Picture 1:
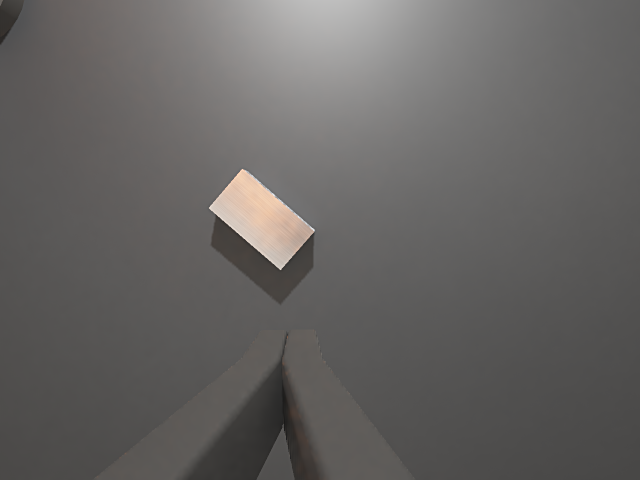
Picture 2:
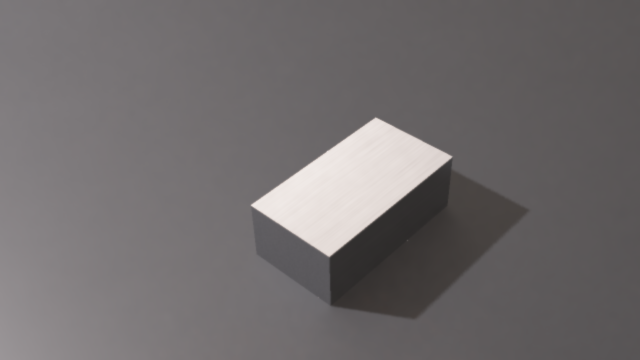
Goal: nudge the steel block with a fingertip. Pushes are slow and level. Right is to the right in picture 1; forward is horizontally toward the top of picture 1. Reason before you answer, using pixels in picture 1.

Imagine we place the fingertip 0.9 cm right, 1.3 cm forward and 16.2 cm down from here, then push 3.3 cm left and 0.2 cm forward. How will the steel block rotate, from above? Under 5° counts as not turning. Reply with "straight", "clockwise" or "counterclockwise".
Center of mass: (263, 219)
Path: (315, 260) to (270, 257)
Looking along the push, its line passes 2.7 cm left of the center of mass.
Pushing on the left turns it clockwise.
Answer: clockwise
